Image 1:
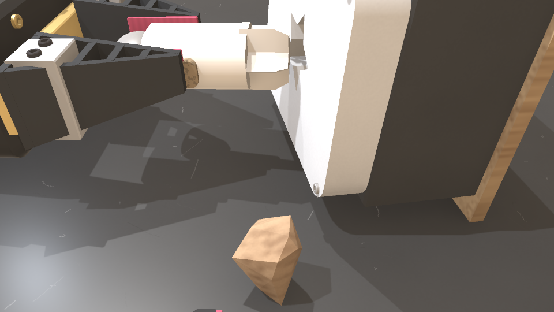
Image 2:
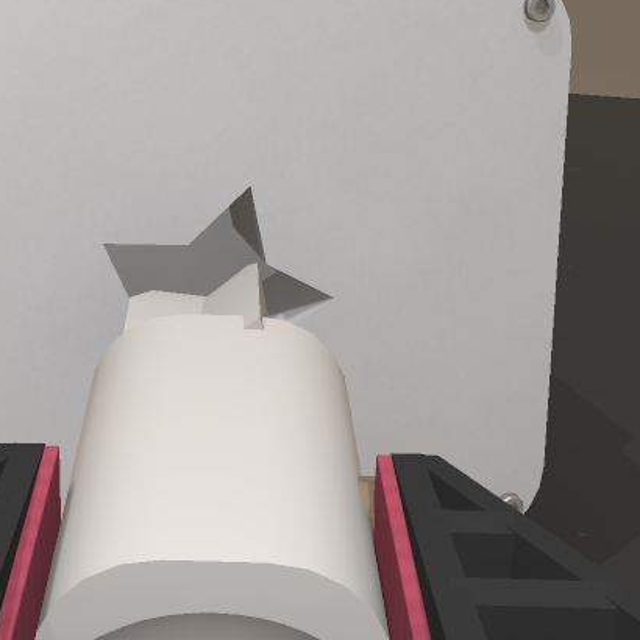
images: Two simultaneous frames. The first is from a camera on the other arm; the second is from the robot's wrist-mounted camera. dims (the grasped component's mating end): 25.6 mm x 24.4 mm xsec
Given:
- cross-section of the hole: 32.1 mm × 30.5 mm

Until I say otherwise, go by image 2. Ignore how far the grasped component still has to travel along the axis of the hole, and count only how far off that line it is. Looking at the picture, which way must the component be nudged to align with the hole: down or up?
Up
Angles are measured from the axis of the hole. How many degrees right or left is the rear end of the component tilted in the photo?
16° left.
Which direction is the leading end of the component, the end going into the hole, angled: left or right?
right
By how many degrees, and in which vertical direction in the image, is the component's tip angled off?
6° up
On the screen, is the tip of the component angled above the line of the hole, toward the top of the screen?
Yes
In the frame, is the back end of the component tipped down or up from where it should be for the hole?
down
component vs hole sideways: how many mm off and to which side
0.6 mm, right
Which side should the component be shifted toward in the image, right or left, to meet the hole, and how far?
Left, 0.6 mm
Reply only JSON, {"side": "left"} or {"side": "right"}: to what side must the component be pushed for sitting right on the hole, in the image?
{"side": "left"}
